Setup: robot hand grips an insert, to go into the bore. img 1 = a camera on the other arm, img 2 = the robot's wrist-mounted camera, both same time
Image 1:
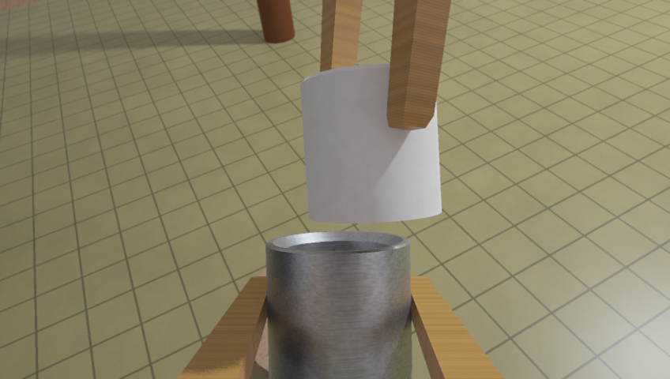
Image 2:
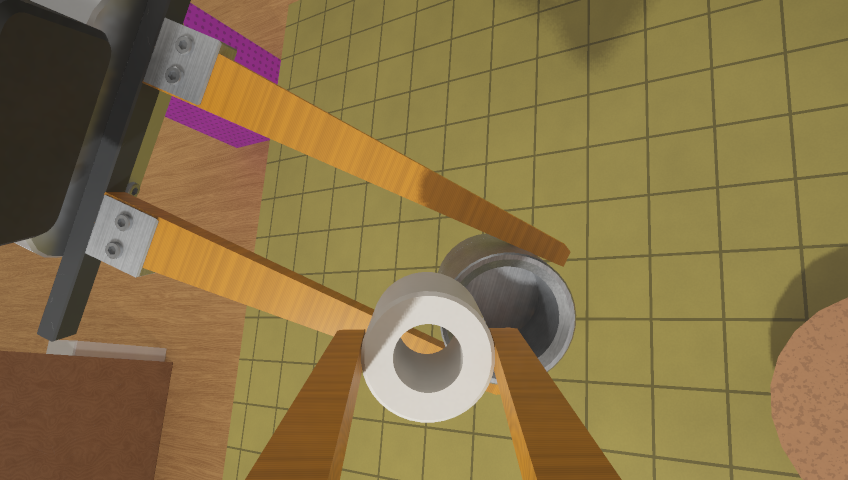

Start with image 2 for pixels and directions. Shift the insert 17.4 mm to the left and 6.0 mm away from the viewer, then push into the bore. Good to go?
Not yet. That move goes the wrong way. Tilt the insert's back end 2 deg away from the viewer, pivoting on its leading end. Move the insert 17.4 mm to the right and 6.0 mm away from the viewer. Then slide it straight in.
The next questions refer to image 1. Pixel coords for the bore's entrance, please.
(337, 239)
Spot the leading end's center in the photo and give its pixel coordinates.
(374, 214)
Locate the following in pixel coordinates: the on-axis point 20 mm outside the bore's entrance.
(335, 146)
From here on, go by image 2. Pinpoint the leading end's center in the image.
(426, 326)
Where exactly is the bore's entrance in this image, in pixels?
(508, 320)
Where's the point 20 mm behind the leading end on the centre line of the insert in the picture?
(427, 352)
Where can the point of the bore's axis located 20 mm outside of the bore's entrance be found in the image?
(524, 348)
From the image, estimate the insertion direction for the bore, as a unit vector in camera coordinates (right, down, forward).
[-0.01, -0.13, 0.99]
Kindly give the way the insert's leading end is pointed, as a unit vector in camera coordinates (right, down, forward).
[0.00, -0.09, 1.00]
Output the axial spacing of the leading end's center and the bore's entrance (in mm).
6.9 mm
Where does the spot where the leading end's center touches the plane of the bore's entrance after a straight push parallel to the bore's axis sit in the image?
(426, 317)
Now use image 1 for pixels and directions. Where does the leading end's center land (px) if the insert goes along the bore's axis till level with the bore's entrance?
(375, 253)
